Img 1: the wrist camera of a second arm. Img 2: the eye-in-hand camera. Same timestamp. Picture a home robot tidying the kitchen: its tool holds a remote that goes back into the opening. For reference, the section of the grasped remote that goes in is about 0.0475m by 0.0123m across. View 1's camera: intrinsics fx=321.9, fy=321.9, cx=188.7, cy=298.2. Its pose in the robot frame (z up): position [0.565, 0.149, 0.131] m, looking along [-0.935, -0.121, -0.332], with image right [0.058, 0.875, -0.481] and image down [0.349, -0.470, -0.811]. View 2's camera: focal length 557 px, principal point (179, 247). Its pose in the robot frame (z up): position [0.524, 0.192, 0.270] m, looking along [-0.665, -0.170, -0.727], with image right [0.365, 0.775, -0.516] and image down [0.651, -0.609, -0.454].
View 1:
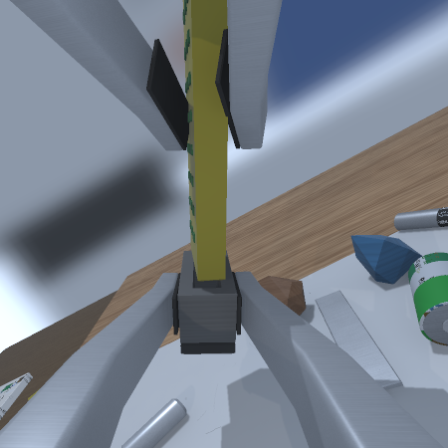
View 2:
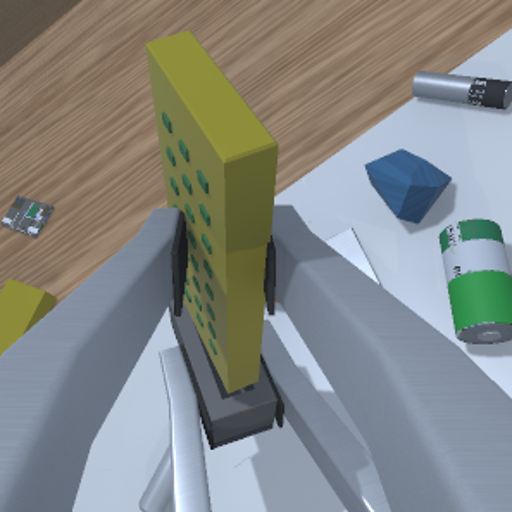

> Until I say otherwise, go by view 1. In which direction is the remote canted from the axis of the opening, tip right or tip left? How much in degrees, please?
0°
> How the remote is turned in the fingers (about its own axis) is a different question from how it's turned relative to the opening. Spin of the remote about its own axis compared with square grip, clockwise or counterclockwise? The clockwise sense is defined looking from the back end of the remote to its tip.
counterclockwise
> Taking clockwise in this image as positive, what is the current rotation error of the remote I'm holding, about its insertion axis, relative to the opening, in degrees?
-5°
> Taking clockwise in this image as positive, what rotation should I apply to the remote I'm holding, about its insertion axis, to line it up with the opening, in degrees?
+5°
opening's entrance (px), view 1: (206, 268)
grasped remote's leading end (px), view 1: (205, 262)
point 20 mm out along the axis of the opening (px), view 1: (205, 230)
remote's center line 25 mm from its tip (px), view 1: (205, 213)
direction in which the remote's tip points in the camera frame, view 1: [0.03, 0.89, 0.45]
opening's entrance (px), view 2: (217, 339)
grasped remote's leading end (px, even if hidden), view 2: (217, 335)
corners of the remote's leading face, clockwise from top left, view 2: (182, 295), (206, 286), (256, 381), (229, 392)
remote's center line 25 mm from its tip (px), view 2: (215, 302)
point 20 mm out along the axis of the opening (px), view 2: (216, 314)
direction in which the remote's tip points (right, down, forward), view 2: [0.08, 0.61, 0.79]
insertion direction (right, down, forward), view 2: [0.08, 0.61, 0.79]
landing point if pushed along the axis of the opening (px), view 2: (217, 339)
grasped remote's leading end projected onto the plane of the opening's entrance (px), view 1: (206, 268)
